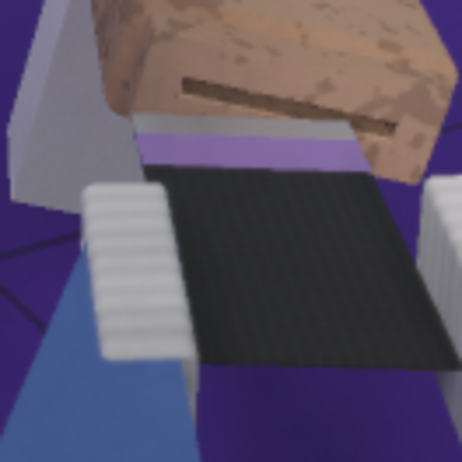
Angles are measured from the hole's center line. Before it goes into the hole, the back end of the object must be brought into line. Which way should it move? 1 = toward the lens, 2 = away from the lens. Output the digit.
2
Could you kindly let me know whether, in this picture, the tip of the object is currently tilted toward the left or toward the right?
The tip is tilted toward the left.
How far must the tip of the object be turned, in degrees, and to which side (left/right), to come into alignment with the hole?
2 degrees, right
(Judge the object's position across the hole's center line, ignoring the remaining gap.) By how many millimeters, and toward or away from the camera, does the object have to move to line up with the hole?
3 mm away from the camera.
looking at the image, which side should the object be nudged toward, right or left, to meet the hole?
right
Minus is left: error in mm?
-5 mm
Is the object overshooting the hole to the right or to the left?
left
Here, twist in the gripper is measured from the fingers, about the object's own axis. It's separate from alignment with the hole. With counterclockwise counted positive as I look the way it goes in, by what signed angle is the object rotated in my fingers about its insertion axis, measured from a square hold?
-4°
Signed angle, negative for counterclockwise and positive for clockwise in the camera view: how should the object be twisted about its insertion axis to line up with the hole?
11°
